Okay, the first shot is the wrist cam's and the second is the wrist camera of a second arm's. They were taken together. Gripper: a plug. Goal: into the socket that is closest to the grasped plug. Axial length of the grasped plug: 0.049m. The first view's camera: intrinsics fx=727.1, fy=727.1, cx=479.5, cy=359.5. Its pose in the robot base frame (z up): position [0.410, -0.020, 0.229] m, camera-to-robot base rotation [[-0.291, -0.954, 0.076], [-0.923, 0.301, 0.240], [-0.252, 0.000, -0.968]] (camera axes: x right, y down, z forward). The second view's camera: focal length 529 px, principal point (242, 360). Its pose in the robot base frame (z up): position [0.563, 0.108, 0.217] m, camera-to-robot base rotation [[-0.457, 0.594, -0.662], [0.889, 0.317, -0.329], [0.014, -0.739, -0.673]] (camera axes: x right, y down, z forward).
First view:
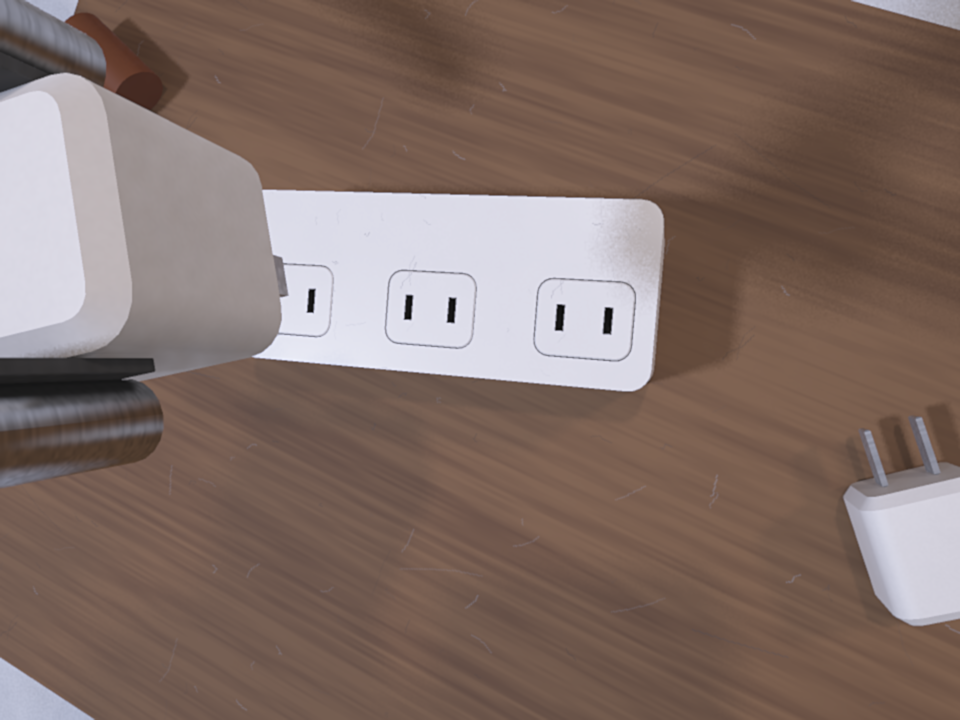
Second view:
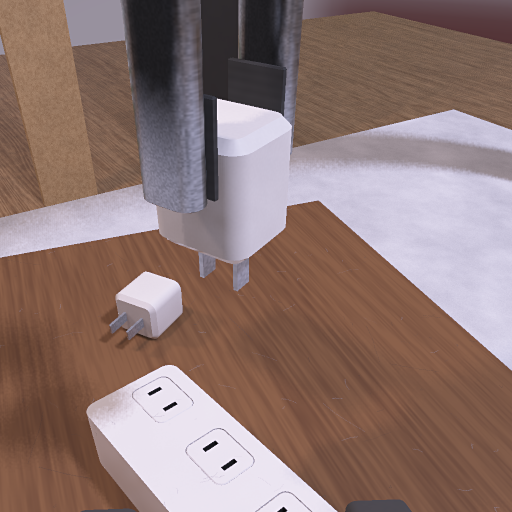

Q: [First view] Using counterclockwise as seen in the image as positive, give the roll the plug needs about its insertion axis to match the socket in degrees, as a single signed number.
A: -16

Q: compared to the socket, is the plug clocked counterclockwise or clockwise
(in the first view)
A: counterclockwise

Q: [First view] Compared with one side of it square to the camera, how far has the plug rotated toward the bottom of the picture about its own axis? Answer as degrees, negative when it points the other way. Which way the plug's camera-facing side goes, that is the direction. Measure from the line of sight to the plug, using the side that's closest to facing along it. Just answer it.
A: -22

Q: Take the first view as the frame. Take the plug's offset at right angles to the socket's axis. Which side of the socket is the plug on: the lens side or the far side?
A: the far side

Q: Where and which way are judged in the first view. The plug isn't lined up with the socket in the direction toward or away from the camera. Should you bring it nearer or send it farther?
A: Nearer

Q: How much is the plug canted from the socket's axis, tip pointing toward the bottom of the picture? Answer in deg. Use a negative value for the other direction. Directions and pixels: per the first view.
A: +1

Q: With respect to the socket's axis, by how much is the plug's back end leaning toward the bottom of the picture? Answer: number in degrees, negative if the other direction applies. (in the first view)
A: -1

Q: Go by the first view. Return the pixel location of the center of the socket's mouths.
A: (429, 308)

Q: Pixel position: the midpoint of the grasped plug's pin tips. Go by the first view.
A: (248, 286)

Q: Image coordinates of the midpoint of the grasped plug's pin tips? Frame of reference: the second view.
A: (224, 279)

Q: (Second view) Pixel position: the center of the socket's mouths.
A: (219, 455)

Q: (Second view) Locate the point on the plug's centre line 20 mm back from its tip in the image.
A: (222, 221)

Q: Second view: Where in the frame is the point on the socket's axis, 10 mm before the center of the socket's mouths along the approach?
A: (219, 440)

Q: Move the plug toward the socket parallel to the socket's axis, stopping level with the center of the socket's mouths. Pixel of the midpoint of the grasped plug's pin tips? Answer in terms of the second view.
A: (226, 454)

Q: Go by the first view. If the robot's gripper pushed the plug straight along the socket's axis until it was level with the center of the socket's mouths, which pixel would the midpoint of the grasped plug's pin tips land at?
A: (424, 317)
